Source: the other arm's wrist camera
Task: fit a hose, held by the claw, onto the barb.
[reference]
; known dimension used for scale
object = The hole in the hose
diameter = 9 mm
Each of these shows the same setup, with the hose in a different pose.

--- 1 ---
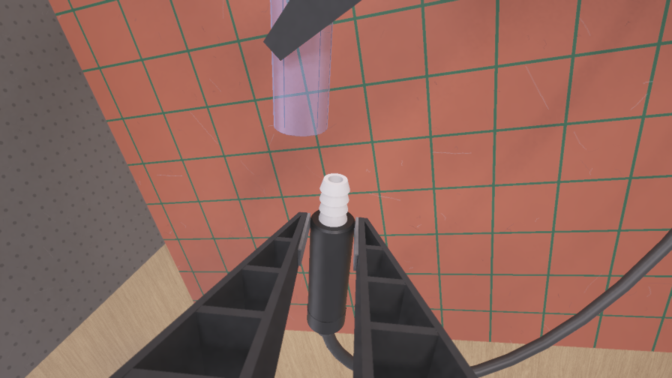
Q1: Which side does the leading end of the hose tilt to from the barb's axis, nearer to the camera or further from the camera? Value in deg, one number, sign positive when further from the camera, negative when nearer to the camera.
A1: 0

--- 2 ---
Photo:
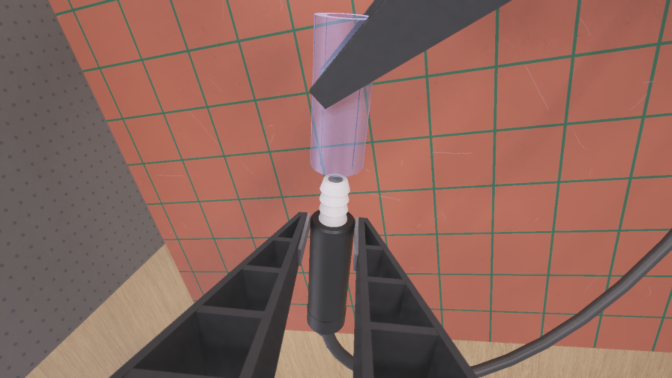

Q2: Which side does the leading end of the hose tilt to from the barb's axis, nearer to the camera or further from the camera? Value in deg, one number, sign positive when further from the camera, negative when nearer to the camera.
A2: 0

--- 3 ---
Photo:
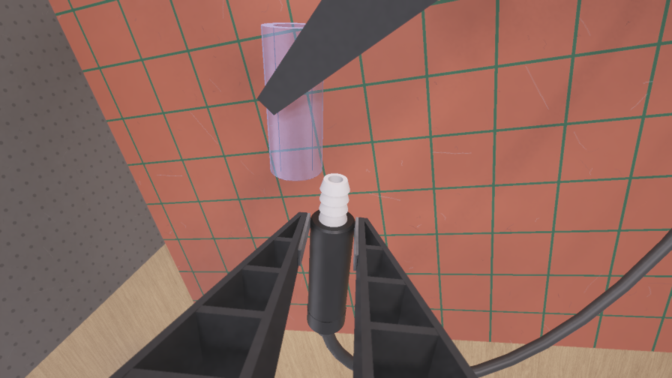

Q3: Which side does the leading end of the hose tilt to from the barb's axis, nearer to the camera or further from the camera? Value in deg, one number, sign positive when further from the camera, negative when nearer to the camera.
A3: -1

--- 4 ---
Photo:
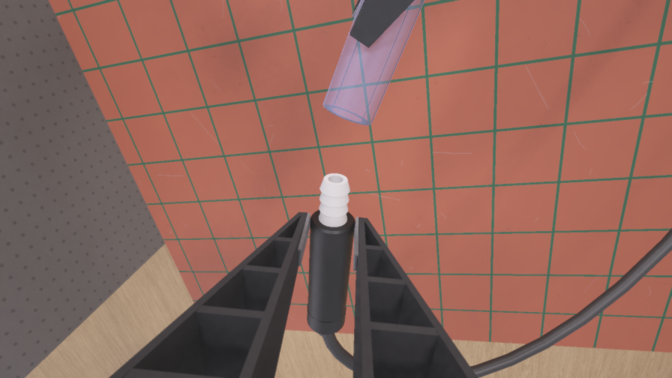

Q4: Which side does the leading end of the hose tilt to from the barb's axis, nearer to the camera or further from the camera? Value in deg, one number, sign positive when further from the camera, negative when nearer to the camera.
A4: -7

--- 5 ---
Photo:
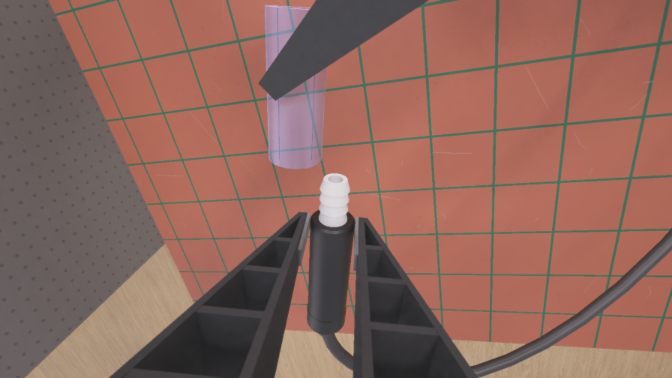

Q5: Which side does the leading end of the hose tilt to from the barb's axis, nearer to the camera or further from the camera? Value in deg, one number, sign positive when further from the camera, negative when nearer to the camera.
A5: -2

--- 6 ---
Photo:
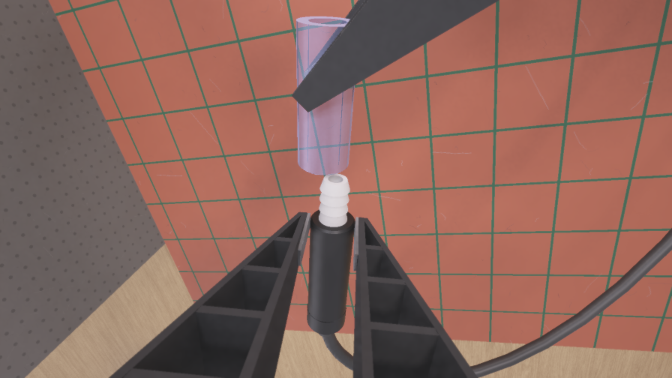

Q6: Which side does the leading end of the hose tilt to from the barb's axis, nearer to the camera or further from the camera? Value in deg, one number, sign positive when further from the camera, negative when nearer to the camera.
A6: 3

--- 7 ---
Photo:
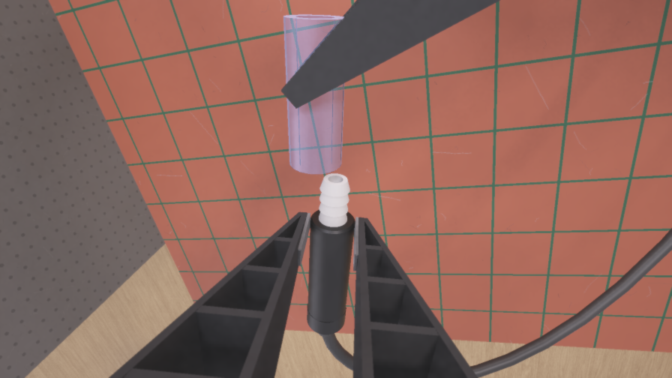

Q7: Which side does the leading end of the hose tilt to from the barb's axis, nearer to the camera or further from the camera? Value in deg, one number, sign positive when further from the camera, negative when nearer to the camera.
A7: -1

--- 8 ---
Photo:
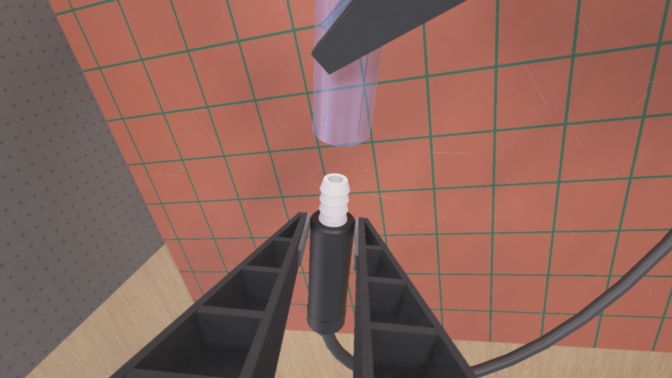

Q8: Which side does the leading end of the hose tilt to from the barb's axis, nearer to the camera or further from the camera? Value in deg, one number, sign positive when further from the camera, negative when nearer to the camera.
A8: 10
